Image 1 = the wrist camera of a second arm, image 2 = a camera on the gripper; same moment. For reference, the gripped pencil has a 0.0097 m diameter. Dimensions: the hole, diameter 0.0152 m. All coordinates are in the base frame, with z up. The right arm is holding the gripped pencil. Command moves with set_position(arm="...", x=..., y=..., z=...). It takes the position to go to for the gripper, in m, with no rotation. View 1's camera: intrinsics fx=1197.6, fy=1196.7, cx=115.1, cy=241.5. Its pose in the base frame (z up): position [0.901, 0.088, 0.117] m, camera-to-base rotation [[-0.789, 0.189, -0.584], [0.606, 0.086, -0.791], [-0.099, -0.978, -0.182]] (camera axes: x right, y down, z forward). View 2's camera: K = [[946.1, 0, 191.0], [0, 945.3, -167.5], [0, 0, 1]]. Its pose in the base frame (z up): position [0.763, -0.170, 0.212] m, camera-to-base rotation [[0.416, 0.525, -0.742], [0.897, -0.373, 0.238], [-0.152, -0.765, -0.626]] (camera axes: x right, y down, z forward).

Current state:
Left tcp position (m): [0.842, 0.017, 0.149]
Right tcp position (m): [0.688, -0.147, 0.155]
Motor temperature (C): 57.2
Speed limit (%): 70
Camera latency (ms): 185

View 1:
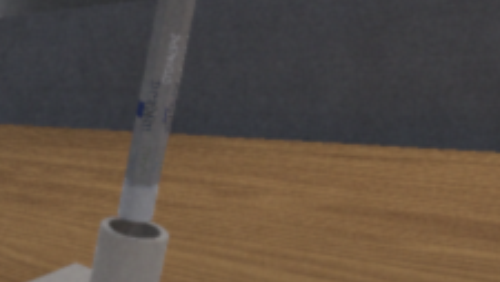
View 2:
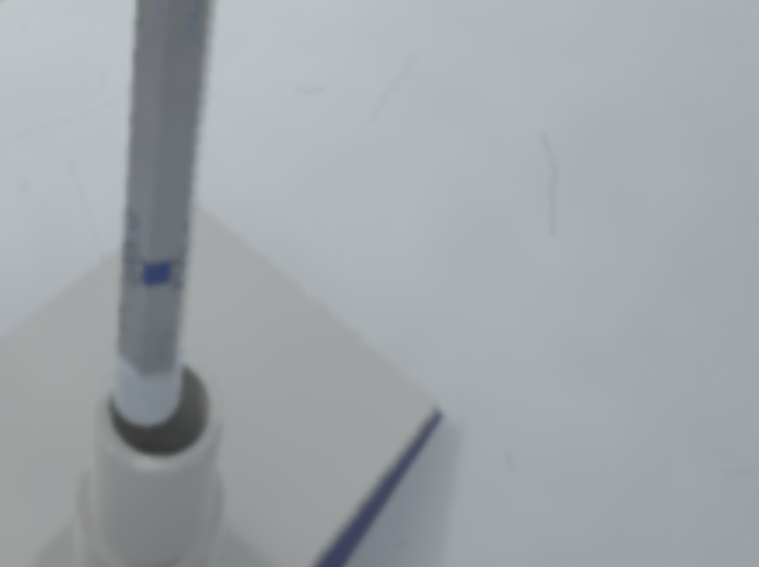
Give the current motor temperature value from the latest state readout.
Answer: 57.2 C
